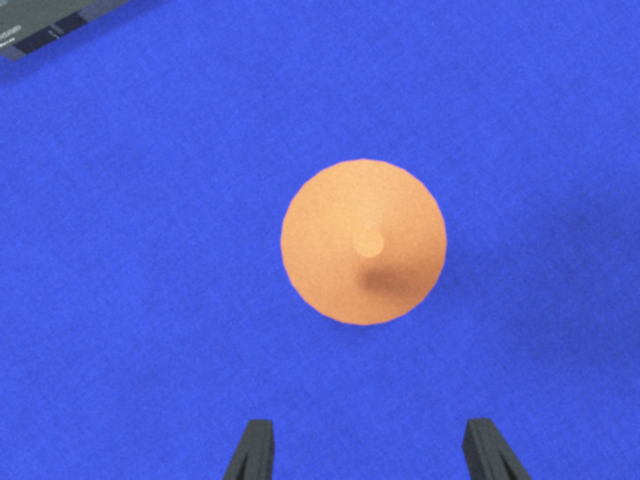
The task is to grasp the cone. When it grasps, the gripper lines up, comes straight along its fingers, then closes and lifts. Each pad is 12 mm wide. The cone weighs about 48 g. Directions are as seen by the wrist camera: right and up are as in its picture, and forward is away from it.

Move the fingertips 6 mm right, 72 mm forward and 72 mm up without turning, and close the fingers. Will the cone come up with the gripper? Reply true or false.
false

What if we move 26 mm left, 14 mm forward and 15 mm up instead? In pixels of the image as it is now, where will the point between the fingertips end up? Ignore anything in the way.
(276, 363)

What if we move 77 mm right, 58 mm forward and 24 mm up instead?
(547, 311)

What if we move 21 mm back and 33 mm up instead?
(379, 326)
